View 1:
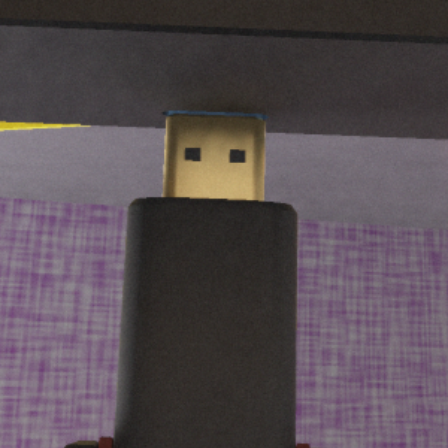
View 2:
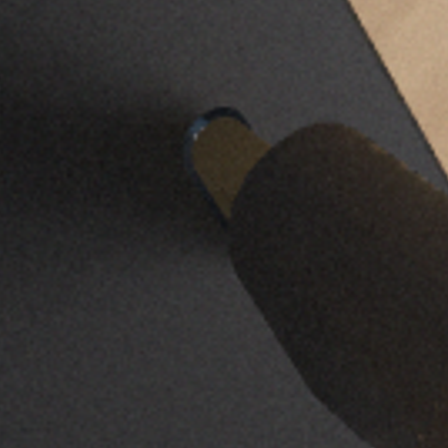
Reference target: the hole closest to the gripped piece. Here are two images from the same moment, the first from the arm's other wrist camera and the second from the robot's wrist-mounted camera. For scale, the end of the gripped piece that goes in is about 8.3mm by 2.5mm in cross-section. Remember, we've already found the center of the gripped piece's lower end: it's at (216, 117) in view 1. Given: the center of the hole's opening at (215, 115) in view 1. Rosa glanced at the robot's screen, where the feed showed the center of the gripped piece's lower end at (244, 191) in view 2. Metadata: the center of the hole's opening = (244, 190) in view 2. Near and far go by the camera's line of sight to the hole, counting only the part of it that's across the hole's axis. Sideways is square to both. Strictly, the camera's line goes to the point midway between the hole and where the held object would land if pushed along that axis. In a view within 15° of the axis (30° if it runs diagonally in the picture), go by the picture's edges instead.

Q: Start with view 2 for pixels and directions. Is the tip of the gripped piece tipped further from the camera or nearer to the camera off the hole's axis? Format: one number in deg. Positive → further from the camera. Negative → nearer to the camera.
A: 0

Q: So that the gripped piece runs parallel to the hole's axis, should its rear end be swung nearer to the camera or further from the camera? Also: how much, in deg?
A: 0 degrees
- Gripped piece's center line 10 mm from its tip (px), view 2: (373, 294)
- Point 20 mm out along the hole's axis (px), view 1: (206, 373)
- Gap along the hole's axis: 0 mm
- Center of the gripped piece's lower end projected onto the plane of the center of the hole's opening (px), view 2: (242, 190)
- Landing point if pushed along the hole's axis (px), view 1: (216, 115)
